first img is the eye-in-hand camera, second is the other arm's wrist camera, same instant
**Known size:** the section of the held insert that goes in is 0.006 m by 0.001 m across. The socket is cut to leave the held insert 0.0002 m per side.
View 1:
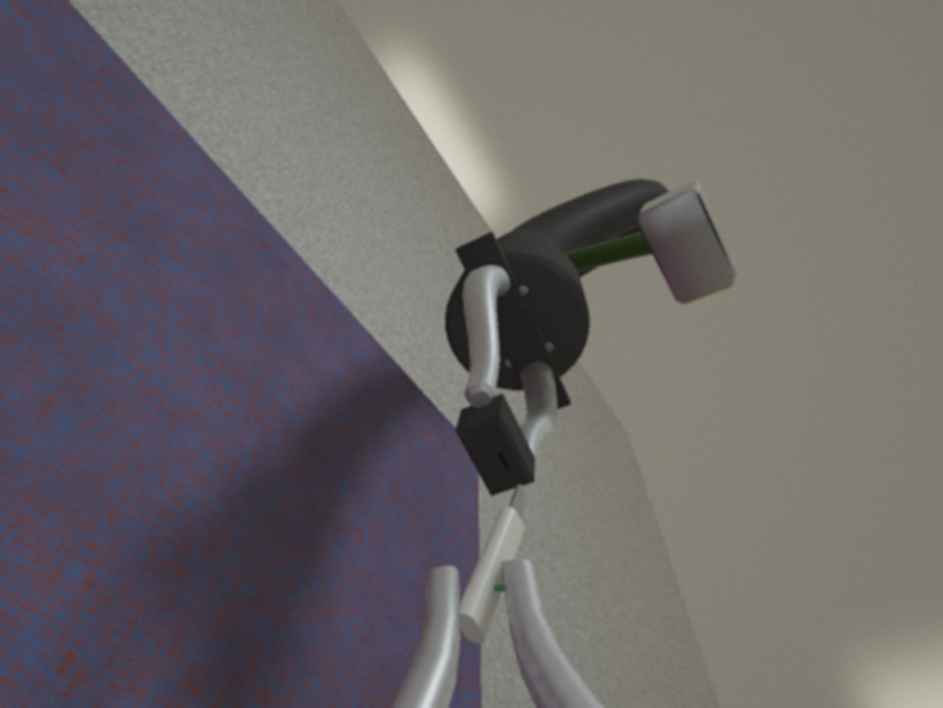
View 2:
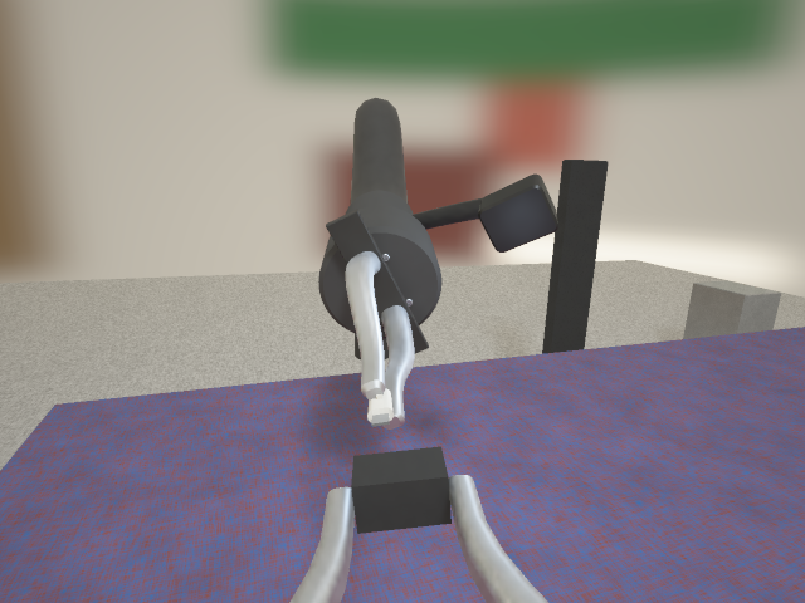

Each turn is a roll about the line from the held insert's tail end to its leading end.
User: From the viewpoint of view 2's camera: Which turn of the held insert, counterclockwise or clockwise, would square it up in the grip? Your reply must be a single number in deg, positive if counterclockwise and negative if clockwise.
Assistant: 21.2
